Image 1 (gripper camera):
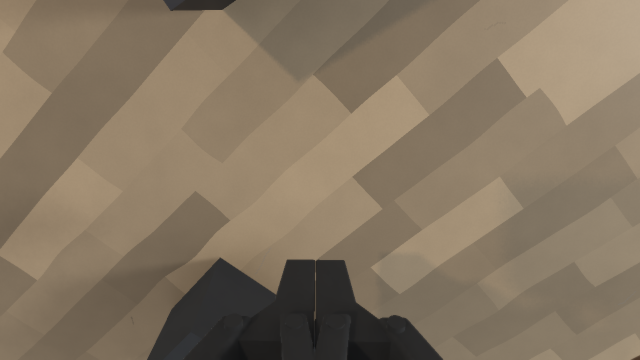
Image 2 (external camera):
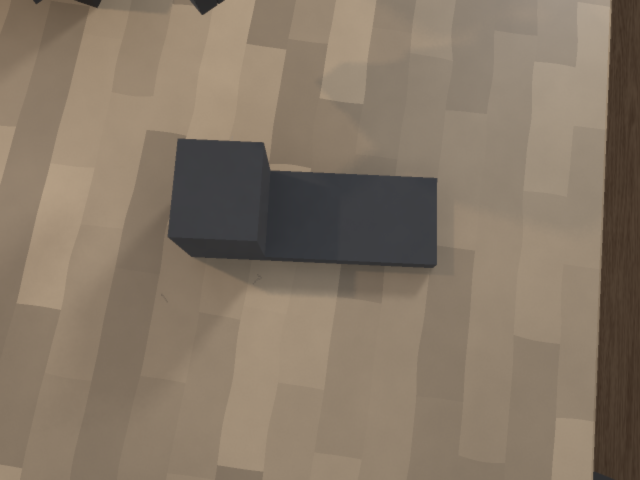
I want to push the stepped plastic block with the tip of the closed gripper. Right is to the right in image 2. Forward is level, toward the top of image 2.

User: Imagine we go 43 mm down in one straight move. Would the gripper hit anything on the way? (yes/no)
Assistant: no
